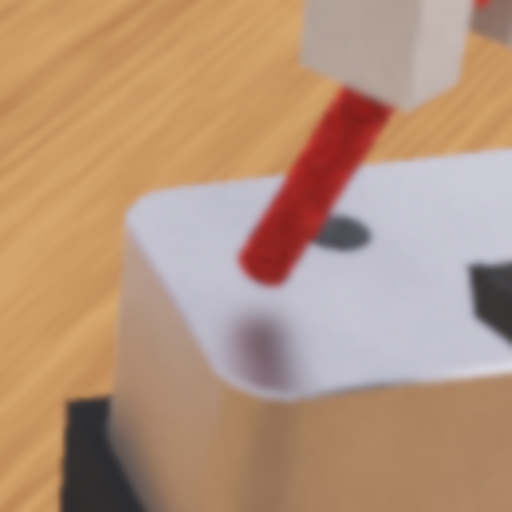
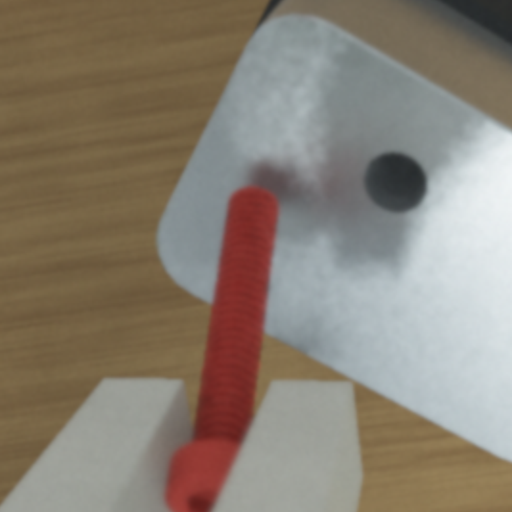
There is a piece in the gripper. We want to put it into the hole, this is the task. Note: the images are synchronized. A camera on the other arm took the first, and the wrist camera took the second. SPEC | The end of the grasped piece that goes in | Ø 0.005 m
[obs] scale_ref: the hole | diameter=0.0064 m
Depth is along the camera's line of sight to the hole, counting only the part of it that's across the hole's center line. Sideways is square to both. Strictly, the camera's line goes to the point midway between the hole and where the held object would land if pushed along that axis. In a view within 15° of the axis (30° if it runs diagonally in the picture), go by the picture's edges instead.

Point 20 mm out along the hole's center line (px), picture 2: [360, 263]
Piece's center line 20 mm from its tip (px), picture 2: [233, 352]

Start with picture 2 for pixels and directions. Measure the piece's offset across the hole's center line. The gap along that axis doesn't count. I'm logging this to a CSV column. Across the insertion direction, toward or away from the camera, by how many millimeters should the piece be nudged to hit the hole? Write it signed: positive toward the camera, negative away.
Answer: 8

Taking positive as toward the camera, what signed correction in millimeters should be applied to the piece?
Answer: +8 mm
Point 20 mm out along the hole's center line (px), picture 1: [363, 38]
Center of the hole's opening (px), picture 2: [395, 182]
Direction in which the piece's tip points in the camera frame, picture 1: [-0.31, 0.71, 0.63]
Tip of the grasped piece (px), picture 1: [261, 268]
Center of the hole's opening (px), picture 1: [337, 232]
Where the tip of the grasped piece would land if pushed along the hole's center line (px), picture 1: [258, 296]
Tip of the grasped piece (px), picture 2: [253, 203]
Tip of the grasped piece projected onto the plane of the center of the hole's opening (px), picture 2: [260, 193]

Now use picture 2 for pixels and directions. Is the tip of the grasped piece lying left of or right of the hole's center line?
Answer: Left

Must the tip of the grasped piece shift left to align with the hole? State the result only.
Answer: No

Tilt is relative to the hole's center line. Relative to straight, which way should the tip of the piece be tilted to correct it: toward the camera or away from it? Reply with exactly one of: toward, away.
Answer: away

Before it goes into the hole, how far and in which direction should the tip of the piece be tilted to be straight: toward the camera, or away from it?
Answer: 15° away from the camera

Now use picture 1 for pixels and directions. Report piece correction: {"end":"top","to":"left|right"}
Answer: {"end":"top","to":"left"}

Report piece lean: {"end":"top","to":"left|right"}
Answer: {"end":"top","to":"right"}
